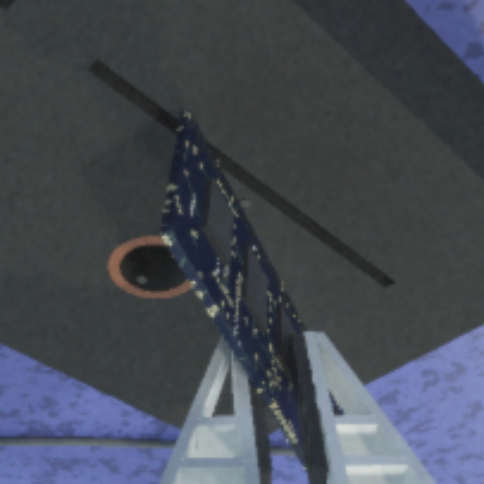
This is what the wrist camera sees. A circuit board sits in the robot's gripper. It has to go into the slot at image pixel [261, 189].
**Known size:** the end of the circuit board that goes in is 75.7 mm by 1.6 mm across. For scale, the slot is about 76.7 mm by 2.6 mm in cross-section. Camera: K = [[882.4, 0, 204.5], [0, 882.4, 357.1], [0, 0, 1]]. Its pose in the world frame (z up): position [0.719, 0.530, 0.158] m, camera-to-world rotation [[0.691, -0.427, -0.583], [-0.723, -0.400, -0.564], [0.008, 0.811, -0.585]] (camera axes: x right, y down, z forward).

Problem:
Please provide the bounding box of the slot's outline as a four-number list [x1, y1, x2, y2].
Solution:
[90, 62, 393, 286]

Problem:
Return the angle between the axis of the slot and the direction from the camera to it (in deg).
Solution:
44

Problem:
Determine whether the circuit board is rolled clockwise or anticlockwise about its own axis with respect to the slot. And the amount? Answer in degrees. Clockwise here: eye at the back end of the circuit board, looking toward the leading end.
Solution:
20 degrees clockwise

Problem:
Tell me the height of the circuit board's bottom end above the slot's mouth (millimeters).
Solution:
10.0

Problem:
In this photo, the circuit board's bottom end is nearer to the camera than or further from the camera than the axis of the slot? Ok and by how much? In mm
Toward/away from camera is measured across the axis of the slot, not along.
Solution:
13.7 mm further

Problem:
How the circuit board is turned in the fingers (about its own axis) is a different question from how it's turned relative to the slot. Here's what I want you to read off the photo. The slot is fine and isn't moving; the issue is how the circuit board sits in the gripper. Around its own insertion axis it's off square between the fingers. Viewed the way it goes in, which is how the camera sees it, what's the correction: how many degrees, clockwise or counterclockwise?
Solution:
27 degrees clockwise

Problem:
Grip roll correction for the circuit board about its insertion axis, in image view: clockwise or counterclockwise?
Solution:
clockwise

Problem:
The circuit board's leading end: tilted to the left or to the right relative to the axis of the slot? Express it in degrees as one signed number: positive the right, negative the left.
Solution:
+3

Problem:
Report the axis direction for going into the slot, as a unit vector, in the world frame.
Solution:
[0.00, 0.00, -1.00]

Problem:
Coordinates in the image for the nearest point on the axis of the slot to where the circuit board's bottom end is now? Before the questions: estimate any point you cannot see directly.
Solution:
(264, 230)

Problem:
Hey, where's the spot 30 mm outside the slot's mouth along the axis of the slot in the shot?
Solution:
(270, 321)

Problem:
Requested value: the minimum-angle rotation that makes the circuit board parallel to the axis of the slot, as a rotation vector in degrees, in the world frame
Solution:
[11, -5, 0]

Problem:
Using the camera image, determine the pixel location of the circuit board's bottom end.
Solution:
(276, 281)

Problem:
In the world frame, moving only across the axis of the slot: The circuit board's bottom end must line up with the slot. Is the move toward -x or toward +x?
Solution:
+x

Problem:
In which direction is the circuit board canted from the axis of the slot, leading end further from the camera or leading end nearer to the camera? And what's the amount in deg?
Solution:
12 degrees further

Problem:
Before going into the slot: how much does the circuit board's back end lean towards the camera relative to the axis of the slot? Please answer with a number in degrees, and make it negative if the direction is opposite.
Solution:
+12

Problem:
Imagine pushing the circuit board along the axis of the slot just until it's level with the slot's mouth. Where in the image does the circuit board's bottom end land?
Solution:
(273, 241)

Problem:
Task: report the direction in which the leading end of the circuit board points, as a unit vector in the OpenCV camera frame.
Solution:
[0.06, -0.68, 0.73]
